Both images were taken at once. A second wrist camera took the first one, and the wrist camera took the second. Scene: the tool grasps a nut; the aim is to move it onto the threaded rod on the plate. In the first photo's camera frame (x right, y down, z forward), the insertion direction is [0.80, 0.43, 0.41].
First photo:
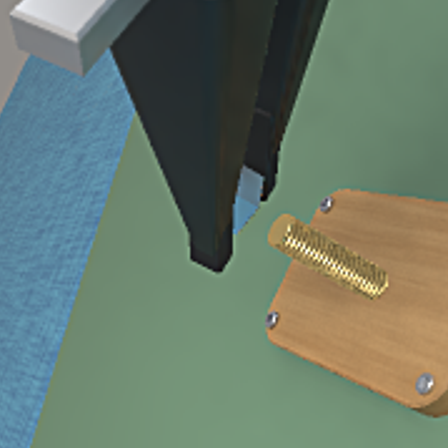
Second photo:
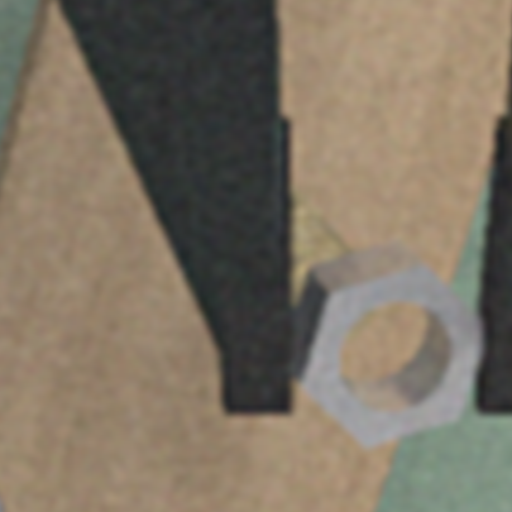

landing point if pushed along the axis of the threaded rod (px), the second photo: (333, 281)
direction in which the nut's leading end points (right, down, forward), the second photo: [-0.26, -0.36, 0.90]

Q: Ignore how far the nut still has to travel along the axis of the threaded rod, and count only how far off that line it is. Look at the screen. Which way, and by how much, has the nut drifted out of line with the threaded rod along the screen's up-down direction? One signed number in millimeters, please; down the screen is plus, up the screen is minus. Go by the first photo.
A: -0.7 mm

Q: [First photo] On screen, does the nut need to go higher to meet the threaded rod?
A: No
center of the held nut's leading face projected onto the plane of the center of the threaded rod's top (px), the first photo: (283, 228)

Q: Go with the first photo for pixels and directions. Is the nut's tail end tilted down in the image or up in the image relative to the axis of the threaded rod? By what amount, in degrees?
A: 0°
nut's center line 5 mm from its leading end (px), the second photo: (389, 349)
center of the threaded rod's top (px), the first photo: (278, 229)

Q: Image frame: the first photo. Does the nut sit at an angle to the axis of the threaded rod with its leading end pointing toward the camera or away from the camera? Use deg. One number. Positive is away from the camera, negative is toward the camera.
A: 1
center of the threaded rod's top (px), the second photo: (333, 301)
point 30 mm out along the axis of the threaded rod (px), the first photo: (161, 163)
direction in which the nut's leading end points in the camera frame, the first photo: [0.80, 0.43, 0.42]
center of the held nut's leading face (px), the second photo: (370, 327)
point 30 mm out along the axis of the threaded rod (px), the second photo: (444, 442)
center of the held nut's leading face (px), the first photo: (242, 204)

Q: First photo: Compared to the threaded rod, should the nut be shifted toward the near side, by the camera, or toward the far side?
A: Toward the far side, 1.6 mm.

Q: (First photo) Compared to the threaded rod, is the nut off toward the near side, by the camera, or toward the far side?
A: Toward the near side, 1.6 mm.
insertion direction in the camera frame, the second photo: [-0.25, -0.37, 0.90]
